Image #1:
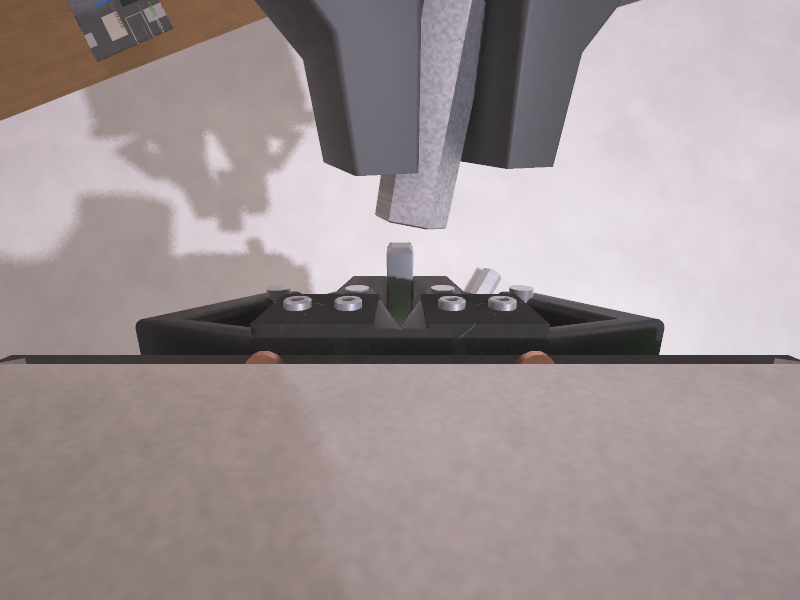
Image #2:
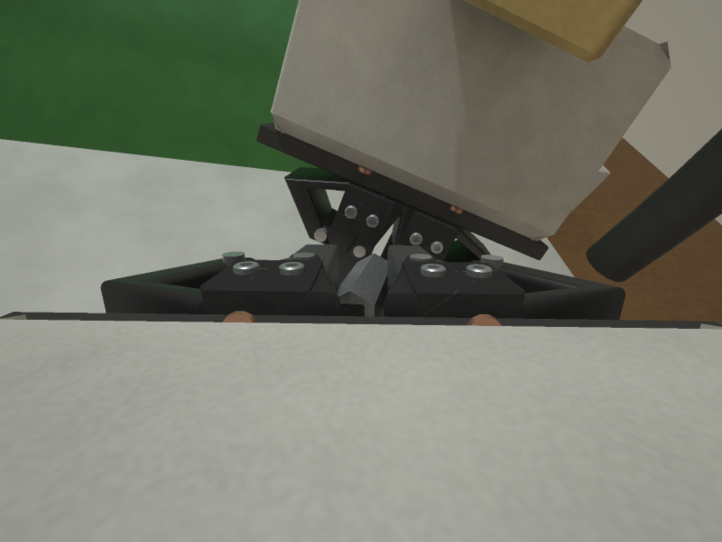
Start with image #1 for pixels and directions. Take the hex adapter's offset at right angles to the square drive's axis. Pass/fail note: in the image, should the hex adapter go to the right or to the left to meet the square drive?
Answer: To the left

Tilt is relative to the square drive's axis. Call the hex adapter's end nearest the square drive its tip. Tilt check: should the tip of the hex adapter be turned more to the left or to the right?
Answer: right

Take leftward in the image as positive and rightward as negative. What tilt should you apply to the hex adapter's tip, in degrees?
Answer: -10°

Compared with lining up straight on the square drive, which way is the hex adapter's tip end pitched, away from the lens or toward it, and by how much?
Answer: Toward the lens, 6°

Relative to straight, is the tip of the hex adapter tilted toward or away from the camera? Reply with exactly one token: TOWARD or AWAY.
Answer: TOWARD

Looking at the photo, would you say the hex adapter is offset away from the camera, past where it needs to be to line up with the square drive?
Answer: No
